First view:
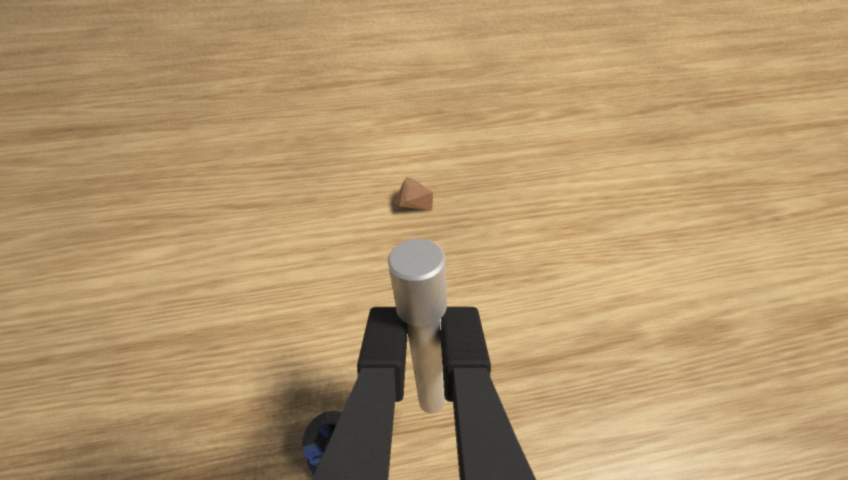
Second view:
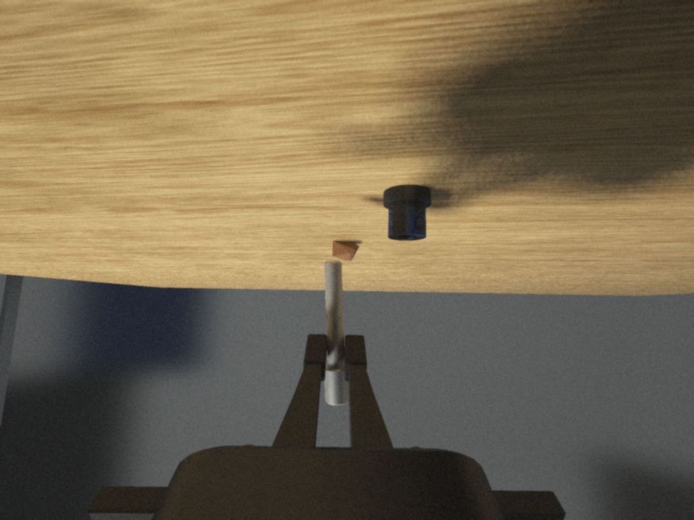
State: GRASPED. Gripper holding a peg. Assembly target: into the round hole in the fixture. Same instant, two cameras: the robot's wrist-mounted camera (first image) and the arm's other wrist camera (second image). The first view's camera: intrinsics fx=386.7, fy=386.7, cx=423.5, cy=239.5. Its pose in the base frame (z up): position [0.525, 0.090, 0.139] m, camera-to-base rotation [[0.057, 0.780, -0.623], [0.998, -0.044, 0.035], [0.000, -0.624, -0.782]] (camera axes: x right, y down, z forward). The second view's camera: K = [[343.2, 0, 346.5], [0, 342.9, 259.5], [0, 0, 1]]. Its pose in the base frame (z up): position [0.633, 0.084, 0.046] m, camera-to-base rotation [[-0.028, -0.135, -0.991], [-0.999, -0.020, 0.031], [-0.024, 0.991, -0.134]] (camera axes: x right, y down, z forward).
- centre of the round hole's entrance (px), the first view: [329, 438]
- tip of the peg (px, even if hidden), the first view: [431, 401]
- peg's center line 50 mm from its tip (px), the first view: [419, 284]
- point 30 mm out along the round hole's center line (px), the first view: [303, 408]
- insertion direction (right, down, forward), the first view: [0.00, 0.62, 0.78]
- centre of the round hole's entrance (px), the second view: [406, 237]
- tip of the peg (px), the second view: [332, 260]
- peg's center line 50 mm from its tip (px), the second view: [336, 382]
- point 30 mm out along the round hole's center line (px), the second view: [406, 314]
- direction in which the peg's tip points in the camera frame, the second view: [-0.03, -1.00, -0.01]
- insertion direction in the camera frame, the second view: [0.02, -0.99, 0.13]
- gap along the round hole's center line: 9 mm
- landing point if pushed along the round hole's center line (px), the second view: [333, 238]
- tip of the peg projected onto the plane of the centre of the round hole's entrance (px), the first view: [431, 411]

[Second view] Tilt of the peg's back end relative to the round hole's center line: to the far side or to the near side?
far side

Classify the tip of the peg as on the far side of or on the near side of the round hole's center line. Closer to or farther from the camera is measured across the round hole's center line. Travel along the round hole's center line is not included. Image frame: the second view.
far side

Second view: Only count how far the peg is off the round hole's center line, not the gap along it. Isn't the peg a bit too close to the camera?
No
